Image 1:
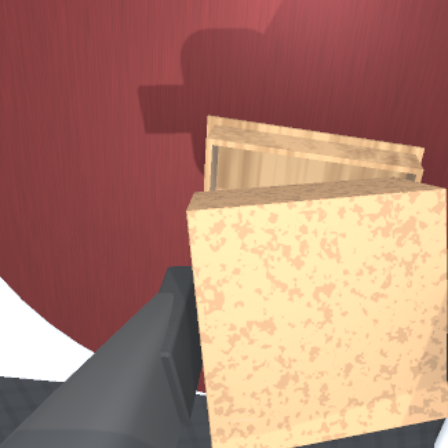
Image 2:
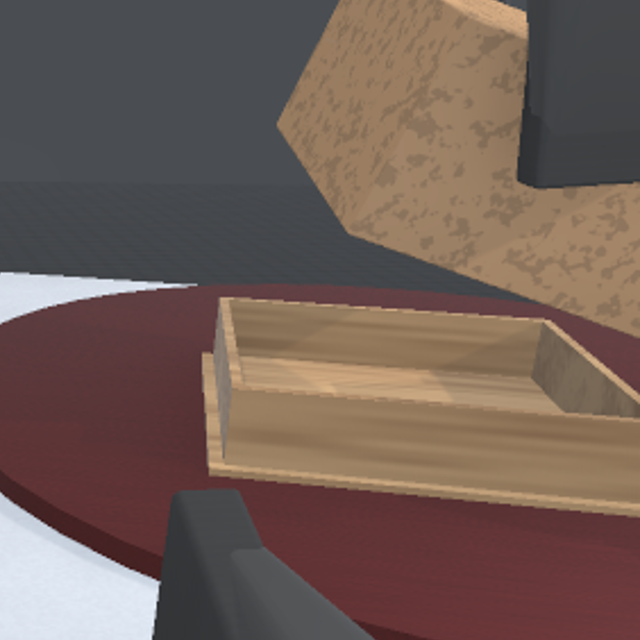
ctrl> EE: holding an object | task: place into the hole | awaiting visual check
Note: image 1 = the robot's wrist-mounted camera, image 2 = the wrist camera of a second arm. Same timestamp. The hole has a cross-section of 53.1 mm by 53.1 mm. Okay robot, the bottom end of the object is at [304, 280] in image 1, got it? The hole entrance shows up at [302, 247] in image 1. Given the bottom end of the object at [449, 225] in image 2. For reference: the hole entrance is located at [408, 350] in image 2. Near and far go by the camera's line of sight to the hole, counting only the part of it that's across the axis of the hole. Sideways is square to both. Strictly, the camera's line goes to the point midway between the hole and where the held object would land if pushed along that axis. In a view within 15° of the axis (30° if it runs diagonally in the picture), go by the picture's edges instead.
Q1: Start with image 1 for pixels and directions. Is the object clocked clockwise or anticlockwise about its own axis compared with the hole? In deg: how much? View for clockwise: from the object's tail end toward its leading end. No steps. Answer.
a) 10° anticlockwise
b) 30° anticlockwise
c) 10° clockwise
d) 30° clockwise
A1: a

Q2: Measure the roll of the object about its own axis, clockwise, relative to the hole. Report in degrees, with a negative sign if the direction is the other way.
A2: -10

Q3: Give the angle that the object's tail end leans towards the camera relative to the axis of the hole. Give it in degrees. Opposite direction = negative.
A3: 19

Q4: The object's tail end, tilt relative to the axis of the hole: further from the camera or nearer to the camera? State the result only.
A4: nearer

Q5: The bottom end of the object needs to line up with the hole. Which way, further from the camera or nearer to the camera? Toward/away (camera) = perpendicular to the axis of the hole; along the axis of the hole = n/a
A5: further

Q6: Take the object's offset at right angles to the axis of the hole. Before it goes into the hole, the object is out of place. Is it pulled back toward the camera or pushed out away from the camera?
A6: Pulled back
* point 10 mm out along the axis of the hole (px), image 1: [301, 267]
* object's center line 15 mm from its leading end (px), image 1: [316, 300]
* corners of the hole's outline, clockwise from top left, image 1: [212, 144], [416, 174], [375, 330], [203, 311]
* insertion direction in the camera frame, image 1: [-0.03, -0.47, 0.88]
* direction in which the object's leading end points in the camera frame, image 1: [-0.23, -0.16, 0.96]
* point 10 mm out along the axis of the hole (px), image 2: [418, 287]
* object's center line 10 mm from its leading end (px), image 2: [486, 165]
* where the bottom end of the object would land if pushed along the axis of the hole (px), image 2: [428, 352]
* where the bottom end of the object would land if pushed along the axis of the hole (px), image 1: [306, 239]
